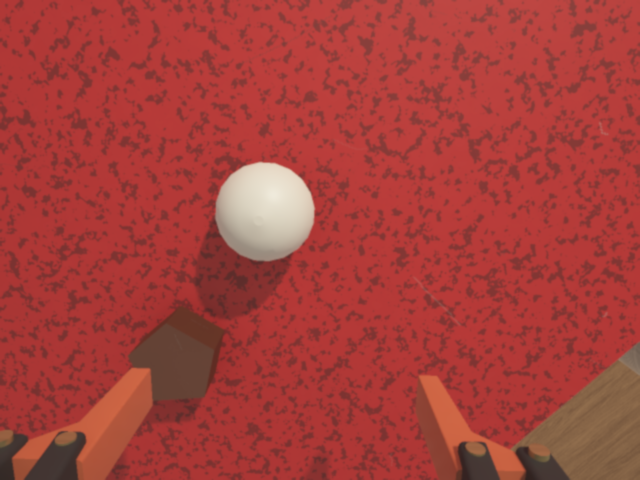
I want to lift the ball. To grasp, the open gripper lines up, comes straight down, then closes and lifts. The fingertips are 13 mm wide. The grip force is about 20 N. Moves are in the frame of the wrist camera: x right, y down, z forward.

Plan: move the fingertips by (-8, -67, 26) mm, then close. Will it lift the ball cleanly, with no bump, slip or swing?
Yes

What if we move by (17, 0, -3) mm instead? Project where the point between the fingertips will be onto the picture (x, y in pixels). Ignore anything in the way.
(338, 393)
